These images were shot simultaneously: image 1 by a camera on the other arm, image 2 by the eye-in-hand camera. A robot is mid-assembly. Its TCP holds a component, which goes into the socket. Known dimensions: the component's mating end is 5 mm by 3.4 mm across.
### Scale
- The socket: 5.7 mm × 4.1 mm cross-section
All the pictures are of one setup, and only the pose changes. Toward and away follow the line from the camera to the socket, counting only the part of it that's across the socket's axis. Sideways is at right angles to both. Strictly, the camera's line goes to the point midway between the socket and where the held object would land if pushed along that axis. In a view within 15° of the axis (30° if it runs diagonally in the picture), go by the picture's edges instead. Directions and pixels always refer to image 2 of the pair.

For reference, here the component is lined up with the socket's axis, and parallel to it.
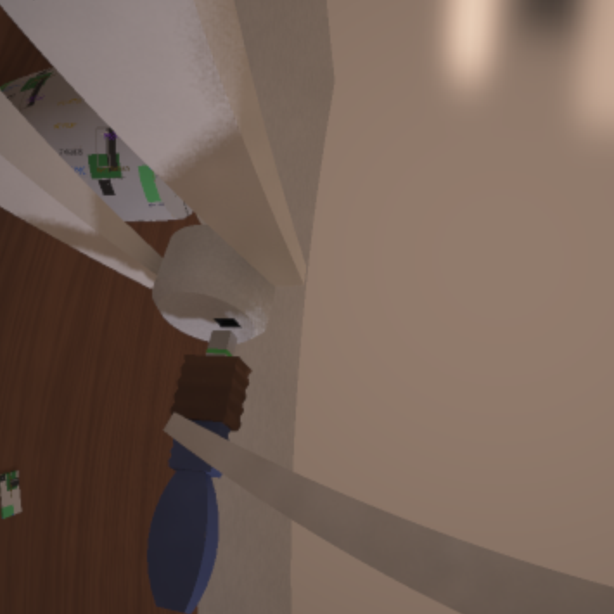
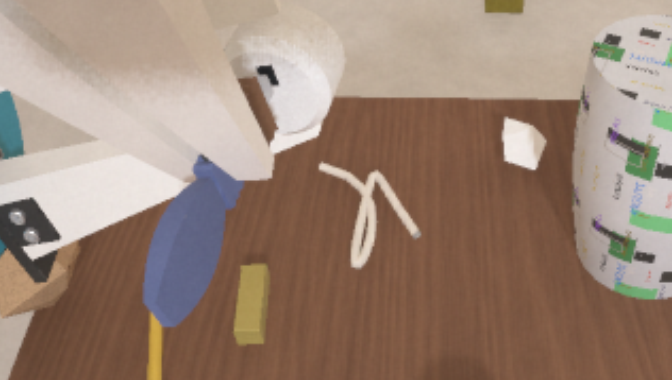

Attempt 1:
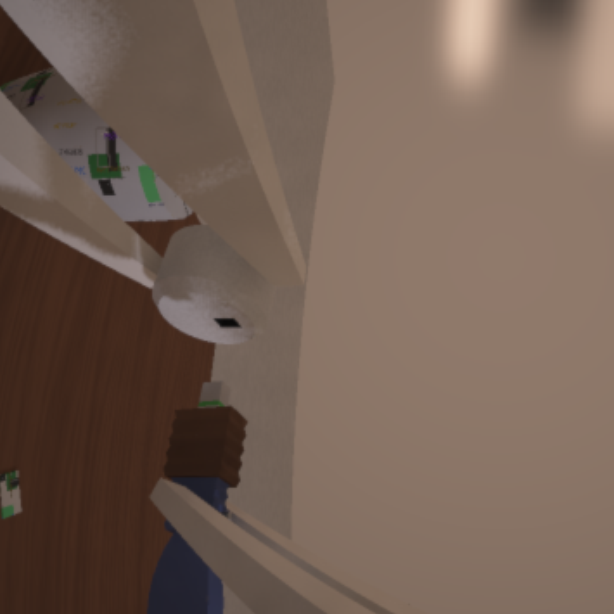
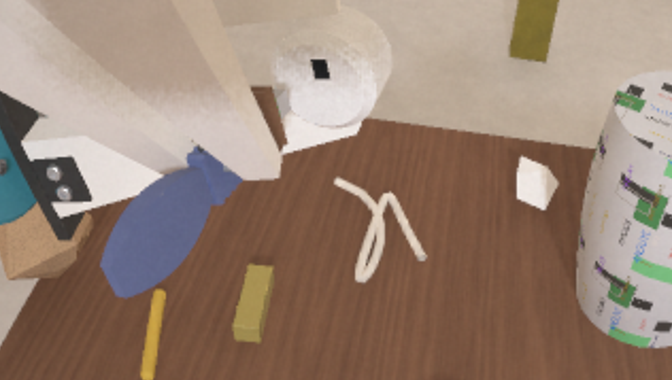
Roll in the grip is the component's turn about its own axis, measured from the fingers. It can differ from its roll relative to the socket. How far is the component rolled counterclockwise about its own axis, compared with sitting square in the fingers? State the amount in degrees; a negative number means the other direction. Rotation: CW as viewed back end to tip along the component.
-1
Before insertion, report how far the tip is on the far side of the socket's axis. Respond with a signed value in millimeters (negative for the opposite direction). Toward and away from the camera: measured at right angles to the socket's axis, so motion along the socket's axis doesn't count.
-0.5
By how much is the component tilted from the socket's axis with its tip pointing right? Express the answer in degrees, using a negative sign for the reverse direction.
7
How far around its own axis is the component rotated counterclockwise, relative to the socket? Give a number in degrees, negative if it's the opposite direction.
4
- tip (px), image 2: (282, 98)
